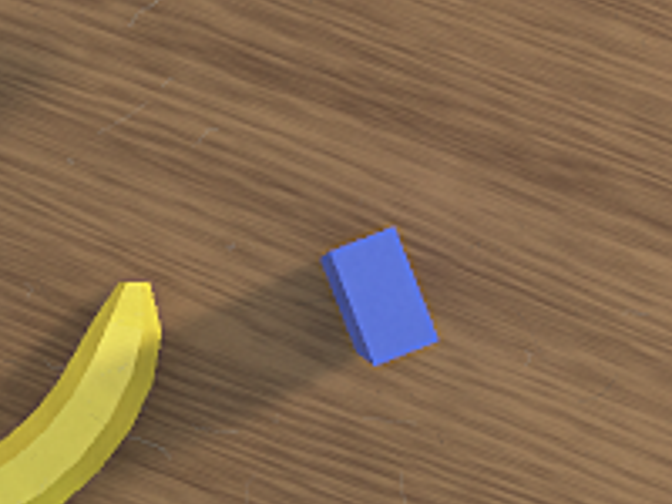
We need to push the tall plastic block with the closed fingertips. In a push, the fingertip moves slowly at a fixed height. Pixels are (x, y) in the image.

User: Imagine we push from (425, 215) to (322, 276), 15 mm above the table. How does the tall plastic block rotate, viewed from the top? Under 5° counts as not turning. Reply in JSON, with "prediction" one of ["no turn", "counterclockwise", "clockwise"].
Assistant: {"prediction": "counterclockwise"}

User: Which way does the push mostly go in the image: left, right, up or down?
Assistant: left
